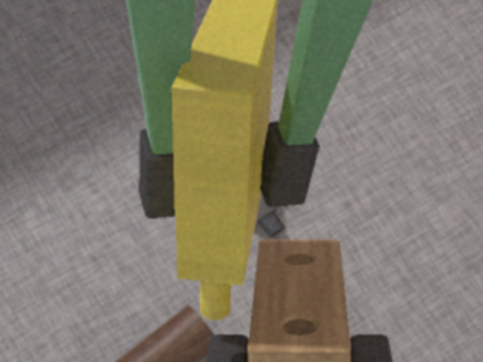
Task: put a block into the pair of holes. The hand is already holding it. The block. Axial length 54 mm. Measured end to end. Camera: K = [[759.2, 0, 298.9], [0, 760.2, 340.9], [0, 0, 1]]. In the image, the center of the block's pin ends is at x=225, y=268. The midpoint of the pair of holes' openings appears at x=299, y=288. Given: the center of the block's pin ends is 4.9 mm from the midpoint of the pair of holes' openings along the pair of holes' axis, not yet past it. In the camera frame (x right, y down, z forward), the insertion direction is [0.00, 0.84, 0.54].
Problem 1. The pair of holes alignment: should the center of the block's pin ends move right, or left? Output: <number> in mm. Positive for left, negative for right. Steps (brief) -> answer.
Leading end at x=225, y=268, pair of holes at x=299, y=288
Gap along the axis ≈ 4.9 mm
Pushed straight in, it lands at x=226, y=287
Its miss has a component of 72.8 px left
Scale that way ≈ 4.24 px/mm
Offset = 72.8 / 4.24 = 17.2 mm
So: -17.2

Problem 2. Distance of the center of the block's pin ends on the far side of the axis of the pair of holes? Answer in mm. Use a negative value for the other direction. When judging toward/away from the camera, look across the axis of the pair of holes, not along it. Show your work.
Leading end at x=225, y=268, pair of holes at x=299, y=288
Gap along the axis ≈ 4.9 mm
Pushed straight in, it lands at x=226, y=287
Its miss has a component of 3.2 px farther from the camera
Scale that way ≈ 2.06 px/mm
Offset = 3.2 / 2.06 = 1.6 mm
So: 1.6

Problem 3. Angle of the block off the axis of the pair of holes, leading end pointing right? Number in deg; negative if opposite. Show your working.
Leading end at x=225, y=268
50 mm back along its center line: x=231, y=54
If it were straight, that would be at x=212, y=42
The difference has a component of 20.1 px right
At about 5.2 px/mm, that's 20.1 / 5.2 = 3.9 mm
Its tail end leans asin(3.9 / 50) = 4° that way, so its leading end points left
So: -4

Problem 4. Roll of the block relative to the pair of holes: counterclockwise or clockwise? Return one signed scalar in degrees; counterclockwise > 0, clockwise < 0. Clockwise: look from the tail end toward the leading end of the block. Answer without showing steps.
-3

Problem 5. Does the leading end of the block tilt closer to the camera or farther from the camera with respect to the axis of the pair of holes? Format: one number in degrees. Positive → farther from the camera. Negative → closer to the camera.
9

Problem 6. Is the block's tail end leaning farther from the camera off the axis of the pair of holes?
No

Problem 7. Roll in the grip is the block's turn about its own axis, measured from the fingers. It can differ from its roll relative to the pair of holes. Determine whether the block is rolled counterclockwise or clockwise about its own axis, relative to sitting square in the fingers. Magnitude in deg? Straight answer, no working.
23° clockwise
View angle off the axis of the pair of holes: 61°
